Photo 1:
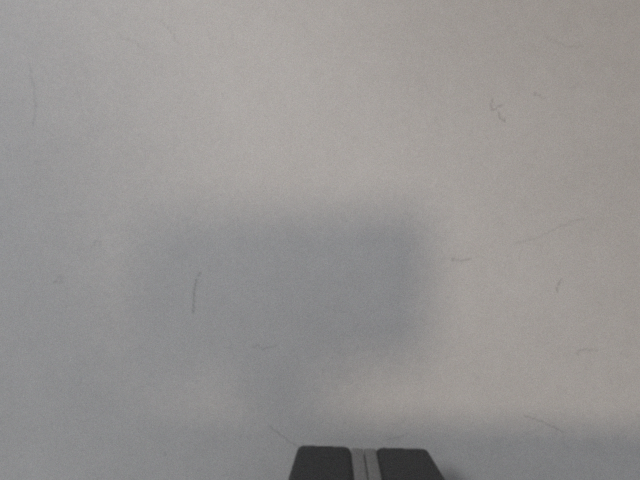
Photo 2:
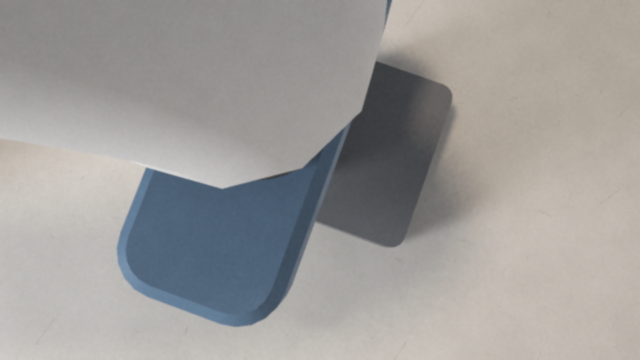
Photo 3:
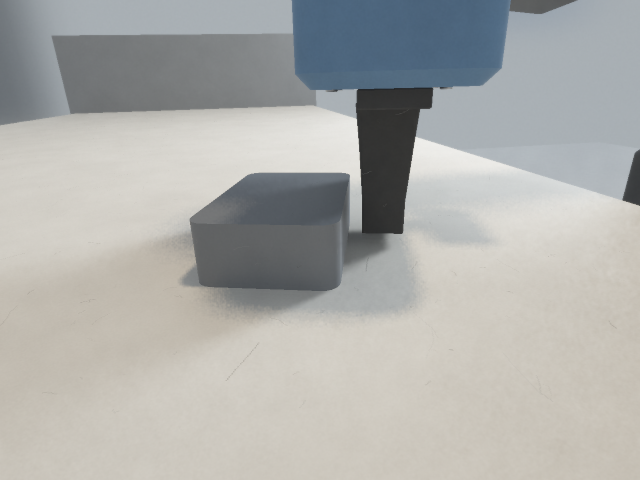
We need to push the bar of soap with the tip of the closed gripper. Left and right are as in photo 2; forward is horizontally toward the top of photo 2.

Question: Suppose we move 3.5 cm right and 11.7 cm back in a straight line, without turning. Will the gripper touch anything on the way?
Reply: Yes.
